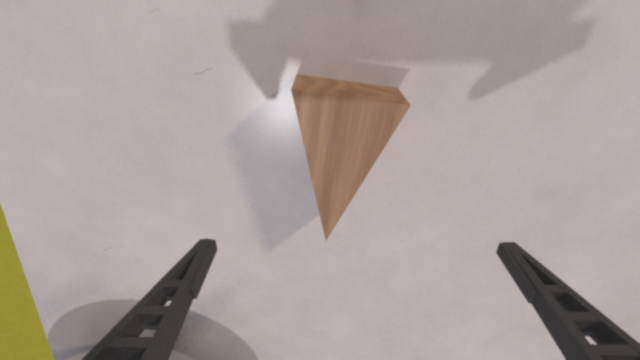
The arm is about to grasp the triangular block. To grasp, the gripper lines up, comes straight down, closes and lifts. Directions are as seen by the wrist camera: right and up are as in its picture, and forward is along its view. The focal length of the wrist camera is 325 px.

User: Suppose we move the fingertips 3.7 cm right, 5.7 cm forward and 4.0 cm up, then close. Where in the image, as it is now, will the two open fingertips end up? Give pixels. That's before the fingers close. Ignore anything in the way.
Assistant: (326, 142) and (509, 143)

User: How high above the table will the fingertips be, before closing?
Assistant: 1.4 cm

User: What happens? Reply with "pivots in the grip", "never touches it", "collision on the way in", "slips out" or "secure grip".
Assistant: collision on the way in
